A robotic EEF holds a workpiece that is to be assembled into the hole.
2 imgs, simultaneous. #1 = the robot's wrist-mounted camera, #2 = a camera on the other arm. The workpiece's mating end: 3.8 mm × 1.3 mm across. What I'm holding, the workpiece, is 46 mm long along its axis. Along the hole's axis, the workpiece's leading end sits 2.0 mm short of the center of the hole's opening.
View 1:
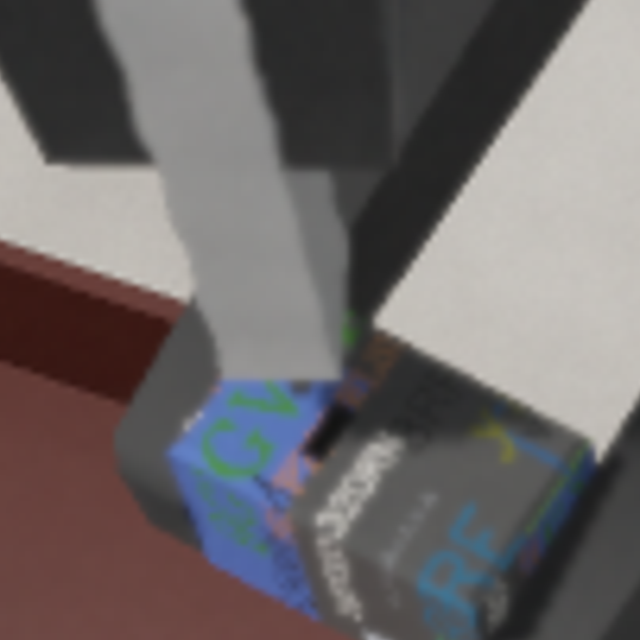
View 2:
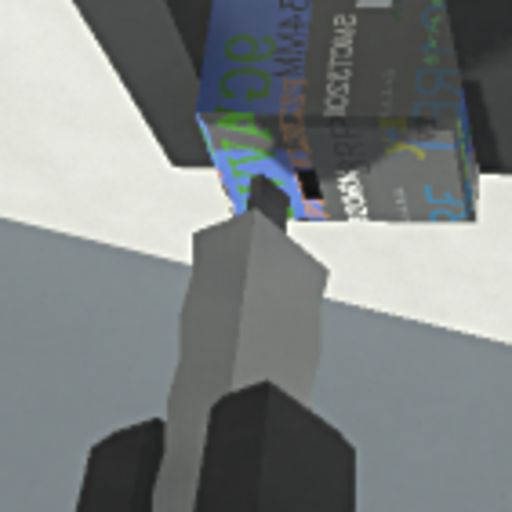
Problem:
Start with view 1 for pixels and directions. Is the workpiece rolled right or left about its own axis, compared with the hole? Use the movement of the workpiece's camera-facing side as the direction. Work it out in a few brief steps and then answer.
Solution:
Across its tip, its midline runs from [293, 370] to [313, 370]
Matched to the hole, that would run from [295, 365] to [312, 375]
So it's rolled about 30° right
So: right
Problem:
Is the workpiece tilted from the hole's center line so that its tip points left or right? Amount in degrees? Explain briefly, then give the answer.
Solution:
Tip at [303, 370]
30 mm back along its center line: [220, 83]
If it were straight, that would be at [220, 83]
The difference has a component of 0.0 px right
At about 18.55 px/mm, that's 0.0 / 18.55 = 0.0 mm
Its tail end leans asin(0.0 / 30) = 0° that way
So: 0 degrees
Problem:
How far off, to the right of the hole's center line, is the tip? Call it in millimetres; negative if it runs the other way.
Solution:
-0.4
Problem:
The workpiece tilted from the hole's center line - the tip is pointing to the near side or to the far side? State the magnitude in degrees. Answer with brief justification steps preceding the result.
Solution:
If it were straight, the workpiece would be seen about 31° from end-on
It's seen about 31° from end-on
Its tail end leans 31 - 31 = 0°
So: 0 degrees
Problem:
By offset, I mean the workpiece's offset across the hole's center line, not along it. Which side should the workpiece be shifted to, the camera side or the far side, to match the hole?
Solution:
The camera side, 3.5 mm.
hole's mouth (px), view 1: [328, 432]
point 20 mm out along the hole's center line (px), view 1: [278, 258]
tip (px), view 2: [270, 186]
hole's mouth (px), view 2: [309, 183]
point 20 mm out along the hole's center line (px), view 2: [286, 369]
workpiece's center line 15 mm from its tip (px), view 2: [252, 326]
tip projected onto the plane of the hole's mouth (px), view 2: [273, 168]
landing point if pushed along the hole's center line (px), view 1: [308, 387]
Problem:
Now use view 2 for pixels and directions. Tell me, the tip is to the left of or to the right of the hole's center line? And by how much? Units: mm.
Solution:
3.3 mm left
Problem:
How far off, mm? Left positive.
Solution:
3.3 mm
